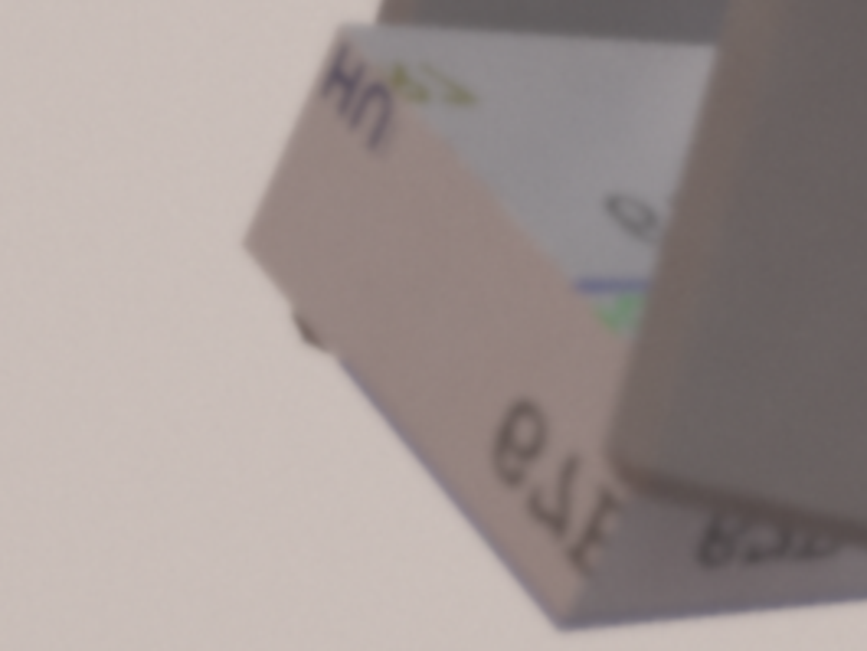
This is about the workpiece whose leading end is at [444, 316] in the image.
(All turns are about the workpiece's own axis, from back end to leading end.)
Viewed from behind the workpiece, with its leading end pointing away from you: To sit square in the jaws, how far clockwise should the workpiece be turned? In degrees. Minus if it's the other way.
28.0
